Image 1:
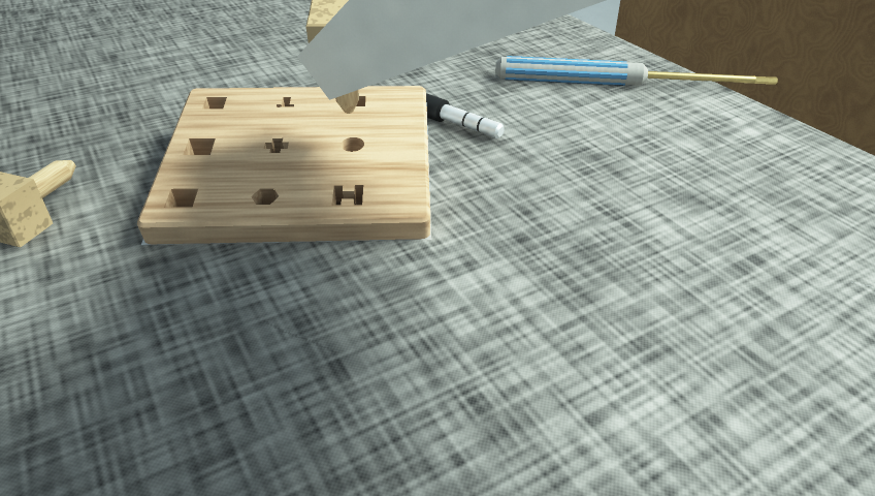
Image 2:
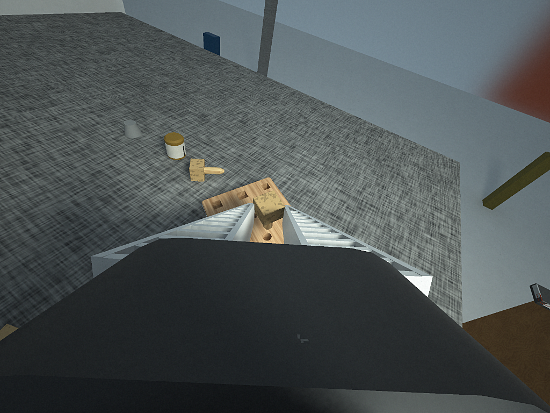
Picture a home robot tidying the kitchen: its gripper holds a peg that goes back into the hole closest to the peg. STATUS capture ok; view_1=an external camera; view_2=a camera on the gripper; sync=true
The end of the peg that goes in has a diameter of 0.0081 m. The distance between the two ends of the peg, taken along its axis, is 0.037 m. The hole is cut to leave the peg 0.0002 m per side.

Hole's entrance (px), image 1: (352, 144)
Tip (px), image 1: (348, 110)
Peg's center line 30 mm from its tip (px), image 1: (340, 31)
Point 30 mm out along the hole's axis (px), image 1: (344, 72)
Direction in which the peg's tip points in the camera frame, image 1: [-0.01, 0.69, 0.72]
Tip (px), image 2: (267, 228)
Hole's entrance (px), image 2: (267, 236)
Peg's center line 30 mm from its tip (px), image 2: (268, 207)
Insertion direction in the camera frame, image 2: [-0.06, 0.60, 0.80]
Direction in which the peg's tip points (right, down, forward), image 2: [-0.06, 0.60, 0.80]
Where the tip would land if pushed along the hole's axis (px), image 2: (267, 236)
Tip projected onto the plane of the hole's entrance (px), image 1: (352, 144)
